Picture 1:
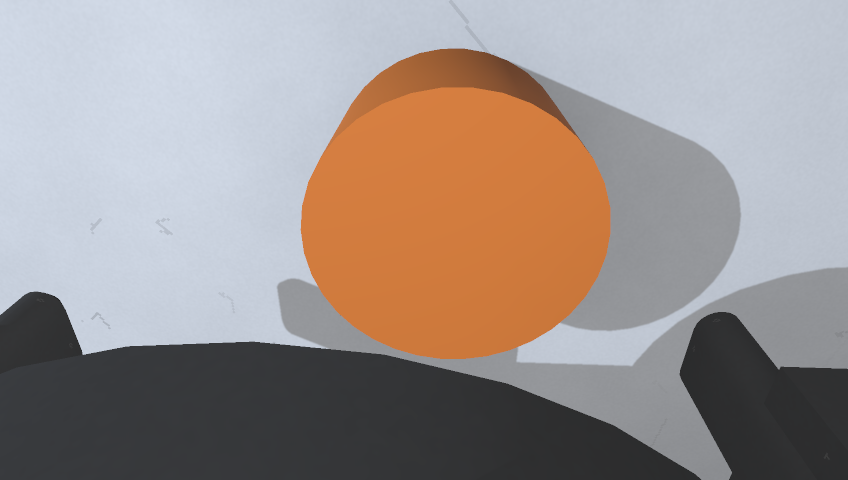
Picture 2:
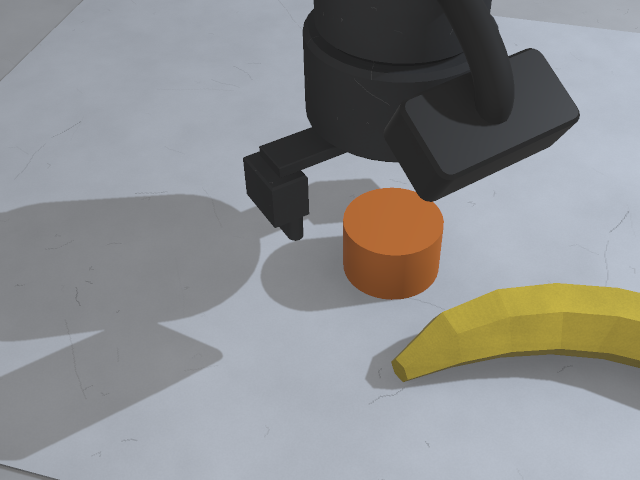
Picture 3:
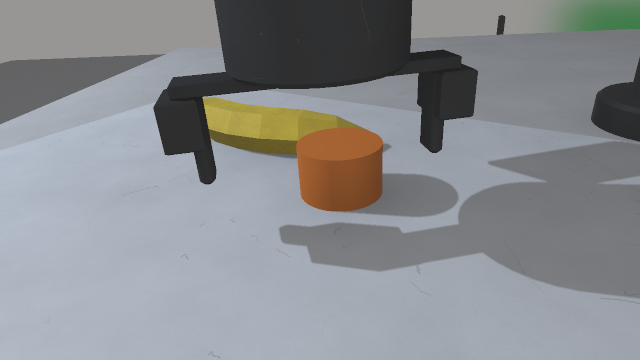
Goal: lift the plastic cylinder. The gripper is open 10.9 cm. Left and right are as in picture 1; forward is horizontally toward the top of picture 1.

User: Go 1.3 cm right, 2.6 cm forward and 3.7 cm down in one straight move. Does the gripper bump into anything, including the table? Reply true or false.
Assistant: true
